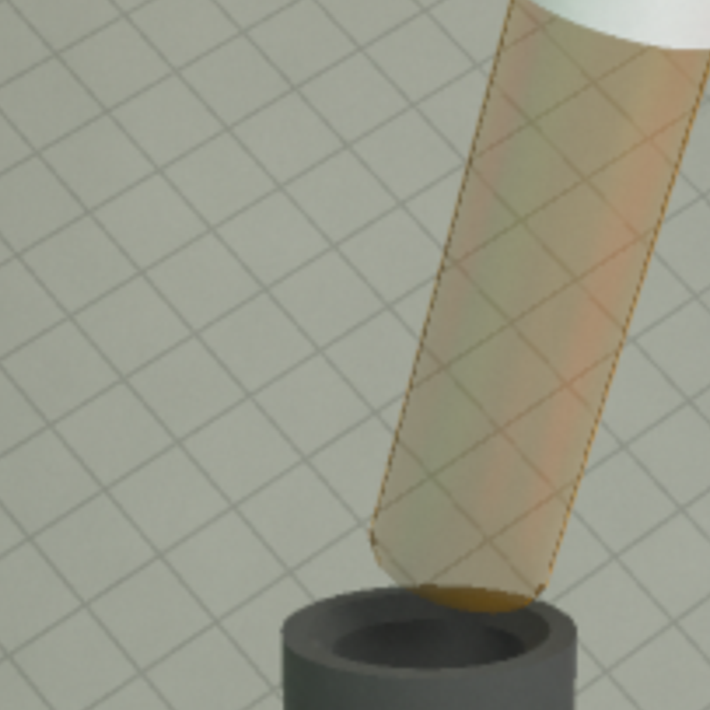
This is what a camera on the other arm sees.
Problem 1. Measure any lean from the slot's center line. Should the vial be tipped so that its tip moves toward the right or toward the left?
Its tip should move toward the right.
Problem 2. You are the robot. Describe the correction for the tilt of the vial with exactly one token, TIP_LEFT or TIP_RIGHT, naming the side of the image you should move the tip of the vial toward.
TIP_RIGHT
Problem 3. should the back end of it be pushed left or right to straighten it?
left
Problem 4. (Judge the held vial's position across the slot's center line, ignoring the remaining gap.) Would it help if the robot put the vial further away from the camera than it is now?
No
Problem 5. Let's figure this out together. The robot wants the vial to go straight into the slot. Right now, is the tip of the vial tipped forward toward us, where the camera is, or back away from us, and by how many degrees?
Back away from us, 10 degrees.
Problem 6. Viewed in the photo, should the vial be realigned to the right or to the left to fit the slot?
Left
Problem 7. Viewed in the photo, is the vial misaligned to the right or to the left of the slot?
Right
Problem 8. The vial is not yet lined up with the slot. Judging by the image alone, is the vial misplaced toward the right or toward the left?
Toward the right
